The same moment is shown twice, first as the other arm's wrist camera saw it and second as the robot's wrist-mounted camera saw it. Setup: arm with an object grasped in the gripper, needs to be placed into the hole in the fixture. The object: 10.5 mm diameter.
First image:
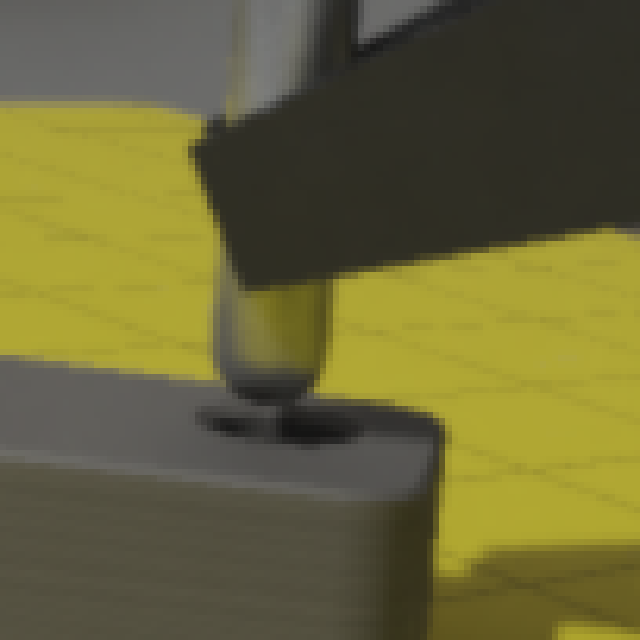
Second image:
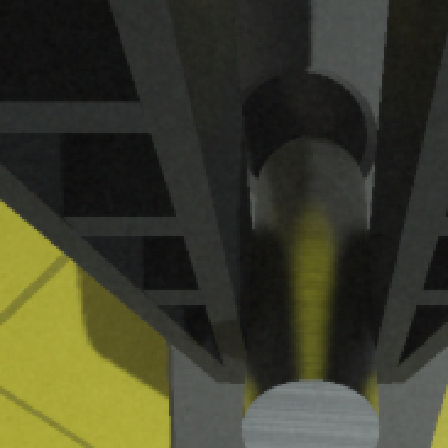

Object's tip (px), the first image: [265, 403]
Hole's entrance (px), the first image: [279, 423]
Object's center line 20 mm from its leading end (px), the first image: [284, 175]
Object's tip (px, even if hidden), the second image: [310, 166]
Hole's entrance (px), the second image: [301, 143]
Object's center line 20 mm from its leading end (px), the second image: [310, 295]
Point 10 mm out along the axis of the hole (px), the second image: [301, 201]
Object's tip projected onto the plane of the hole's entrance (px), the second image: [310, 156]
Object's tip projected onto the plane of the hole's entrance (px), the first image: [263, 424]

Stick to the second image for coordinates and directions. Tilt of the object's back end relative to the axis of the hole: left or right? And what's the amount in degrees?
0°

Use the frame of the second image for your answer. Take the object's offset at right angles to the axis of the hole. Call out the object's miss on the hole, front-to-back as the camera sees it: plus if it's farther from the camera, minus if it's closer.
+1 mm

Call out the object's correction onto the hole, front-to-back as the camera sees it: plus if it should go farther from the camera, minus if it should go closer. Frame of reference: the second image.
-1 mm

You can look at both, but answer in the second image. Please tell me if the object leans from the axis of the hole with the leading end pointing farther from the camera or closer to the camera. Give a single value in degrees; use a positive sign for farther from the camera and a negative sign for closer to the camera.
0

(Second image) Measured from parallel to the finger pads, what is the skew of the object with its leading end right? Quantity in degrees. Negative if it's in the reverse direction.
0

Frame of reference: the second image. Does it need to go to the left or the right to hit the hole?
left

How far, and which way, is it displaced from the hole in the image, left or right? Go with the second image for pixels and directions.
1 mm right
